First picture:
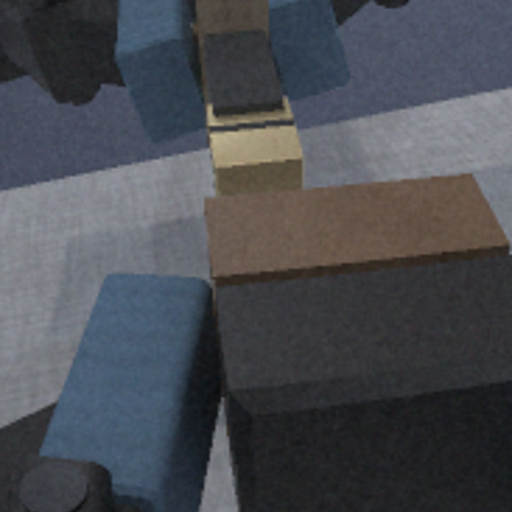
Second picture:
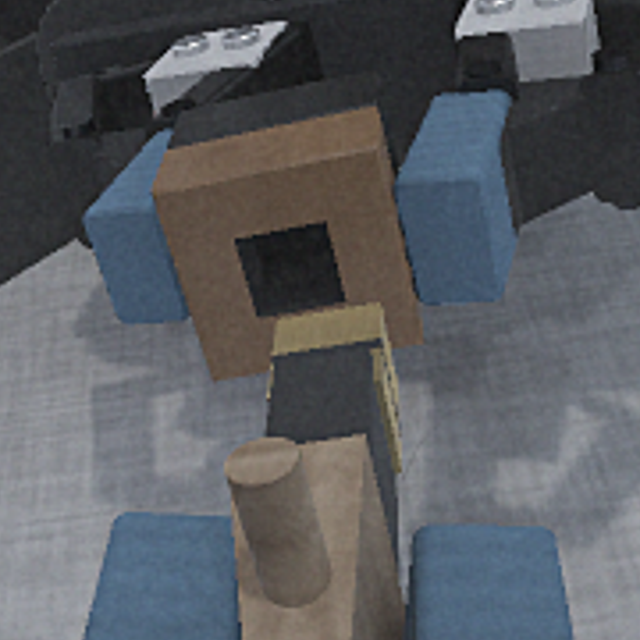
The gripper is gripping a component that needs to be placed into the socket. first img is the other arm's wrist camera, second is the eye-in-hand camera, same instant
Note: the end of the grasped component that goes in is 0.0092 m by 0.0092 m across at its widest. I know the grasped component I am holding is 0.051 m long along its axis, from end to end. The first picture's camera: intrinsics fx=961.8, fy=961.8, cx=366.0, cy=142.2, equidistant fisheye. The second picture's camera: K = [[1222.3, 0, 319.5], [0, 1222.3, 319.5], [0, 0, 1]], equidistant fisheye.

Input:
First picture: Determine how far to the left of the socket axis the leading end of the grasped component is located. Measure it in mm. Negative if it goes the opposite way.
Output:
5
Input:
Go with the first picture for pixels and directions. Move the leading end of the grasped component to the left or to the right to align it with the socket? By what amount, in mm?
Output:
right, 5 mm
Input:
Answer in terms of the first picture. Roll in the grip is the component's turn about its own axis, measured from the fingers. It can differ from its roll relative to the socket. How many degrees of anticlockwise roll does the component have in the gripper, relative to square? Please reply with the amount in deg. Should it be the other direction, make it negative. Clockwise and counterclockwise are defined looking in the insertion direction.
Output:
13
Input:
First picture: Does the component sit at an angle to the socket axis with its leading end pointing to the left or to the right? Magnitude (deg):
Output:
0°
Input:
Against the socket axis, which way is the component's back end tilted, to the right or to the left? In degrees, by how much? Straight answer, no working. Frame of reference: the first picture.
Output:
0°
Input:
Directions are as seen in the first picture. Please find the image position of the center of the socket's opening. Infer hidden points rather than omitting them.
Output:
(338, 288)
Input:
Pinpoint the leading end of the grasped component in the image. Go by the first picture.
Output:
(261, 198)
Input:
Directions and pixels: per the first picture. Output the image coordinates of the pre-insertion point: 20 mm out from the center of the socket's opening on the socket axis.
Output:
(304, 171)
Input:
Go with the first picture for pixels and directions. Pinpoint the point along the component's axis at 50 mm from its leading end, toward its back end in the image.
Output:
(224, 9)
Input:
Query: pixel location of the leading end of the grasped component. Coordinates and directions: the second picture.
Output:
(338, 353)
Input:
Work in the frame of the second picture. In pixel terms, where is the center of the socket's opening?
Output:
(290, 271)
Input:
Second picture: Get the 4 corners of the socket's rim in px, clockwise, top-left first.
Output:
(233, 239), (325, 220), (346, 302), (257, 319)
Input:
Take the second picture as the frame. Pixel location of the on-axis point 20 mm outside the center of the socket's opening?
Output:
(279, 379)
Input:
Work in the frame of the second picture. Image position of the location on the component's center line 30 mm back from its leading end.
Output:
(330, 580)
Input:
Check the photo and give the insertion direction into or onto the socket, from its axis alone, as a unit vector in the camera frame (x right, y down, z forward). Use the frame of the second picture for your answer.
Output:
[0.03, -0.51, 0.86]
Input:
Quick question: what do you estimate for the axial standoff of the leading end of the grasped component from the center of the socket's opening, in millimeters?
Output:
17 mm
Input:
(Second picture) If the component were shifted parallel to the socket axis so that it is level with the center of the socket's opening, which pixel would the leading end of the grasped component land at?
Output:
(341, 266)
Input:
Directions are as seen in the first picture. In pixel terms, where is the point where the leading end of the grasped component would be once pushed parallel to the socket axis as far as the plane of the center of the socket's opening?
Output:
(282, 298)
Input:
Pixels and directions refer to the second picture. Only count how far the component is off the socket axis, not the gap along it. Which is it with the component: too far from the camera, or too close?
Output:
Too close to the camera, 1 mm.
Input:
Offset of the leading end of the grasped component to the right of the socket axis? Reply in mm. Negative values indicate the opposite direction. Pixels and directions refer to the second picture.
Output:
5
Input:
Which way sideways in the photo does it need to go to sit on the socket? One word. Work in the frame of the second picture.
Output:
left
